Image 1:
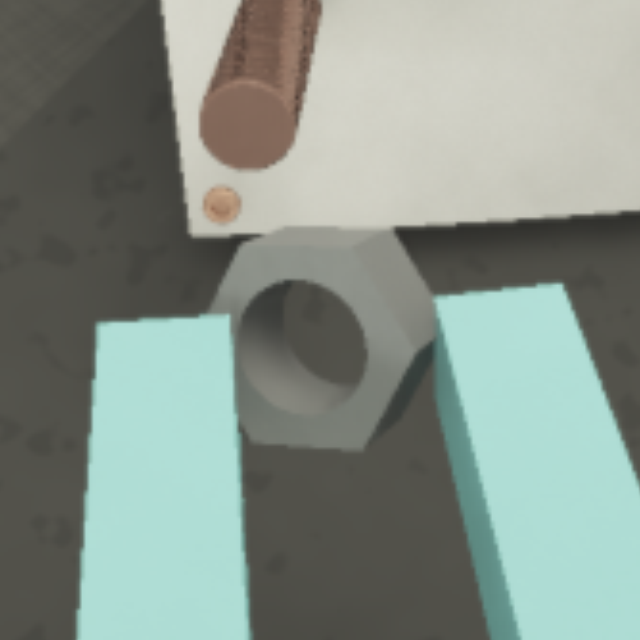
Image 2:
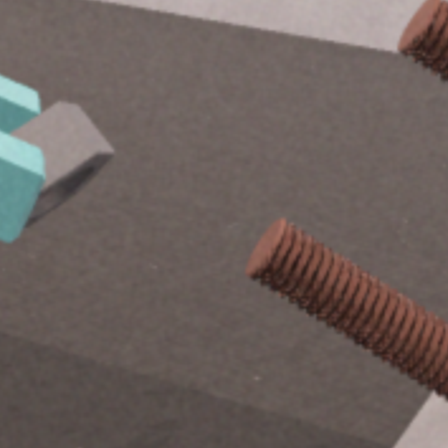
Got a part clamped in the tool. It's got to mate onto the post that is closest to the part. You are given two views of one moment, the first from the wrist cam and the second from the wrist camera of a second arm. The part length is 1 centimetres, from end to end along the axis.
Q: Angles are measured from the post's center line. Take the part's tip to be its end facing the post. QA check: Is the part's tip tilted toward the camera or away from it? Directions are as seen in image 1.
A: The tip is tilted 11° away from the camera.
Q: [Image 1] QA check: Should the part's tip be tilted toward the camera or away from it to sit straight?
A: The tip should be tilted 11° toward the camera.
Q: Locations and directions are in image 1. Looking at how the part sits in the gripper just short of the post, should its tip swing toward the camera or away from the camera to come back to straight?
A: Its tip should swing 11° toward the camera.
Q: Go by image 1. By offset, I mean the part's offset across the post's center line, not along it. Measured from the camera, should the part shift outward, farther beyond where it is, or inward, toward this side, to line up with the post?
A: Inward
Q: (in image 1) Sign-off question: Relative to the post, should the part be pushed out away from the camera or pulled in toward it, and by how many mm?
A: In toward the camera, 4 mm
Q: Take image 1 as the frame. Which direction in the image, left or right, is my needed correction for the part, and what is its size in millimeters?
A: Left, 14 mm
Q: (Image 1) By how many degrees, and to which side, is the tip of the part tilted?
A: 22° to the right
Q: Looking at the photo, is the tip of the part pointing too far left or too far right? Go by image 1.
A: It's pointing too far right.
